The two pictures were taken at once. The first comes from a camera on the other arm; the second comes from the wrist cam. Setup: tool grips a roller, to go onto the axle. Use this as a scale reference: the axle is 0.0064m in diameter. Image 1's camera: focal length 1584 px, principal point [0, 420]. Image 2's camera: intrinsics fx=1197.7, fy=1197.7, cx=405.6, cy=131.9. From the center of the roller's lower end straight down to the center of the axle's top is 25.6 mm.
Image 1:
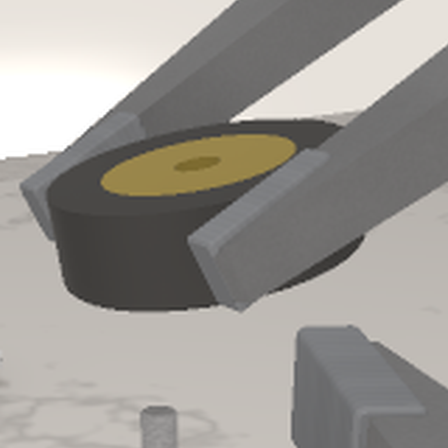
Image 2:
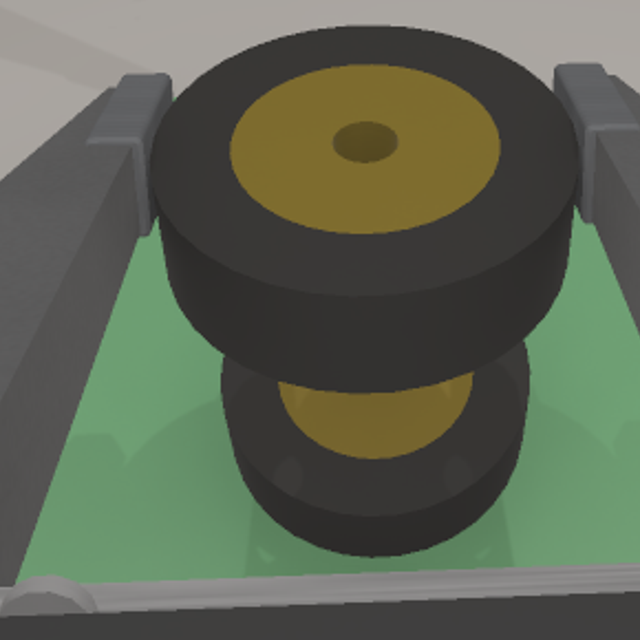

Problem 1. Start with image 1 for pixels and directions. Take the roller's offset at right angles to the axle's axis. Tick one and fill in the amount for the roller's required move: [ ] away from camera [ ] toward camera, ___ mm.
Toward camera, 6 mm
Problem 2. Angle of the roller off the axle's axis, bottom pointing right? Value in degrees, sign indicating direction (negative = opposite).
8.8
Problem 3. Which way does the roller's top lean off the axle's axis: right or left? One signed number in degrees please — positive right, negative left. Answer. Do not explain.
-8.8
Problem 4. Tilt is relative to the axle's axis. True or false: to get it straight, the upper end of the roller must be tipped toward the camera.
False
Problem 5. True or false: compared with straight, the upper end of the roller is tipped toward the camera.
True
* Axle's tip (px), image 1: [158, 410]
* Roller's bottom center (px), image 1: [213, 256]
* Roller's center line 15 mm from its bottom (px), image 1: [198, 172]
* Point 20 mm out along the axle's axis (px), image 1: [156, 298]
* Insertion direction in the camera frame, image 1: [0.05, 0.94, 0.33]
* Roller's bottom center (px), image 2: [368, 240]
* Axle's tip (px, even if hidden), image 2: [371, 283]
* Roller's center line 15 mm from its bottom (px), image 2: [365, 150]
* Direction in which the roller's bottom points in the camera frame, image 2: [0.00, 0.79, 0.62]
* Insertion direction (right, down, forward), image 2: [0.00, 0.67, 0.74]
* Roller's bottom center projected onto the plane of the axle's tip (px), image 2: [372, 346]
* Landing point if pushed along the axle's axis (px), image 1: [213, 399]
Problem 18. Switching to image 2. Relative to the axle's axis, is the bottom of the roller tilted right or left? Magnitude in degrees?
Left, 0.8°
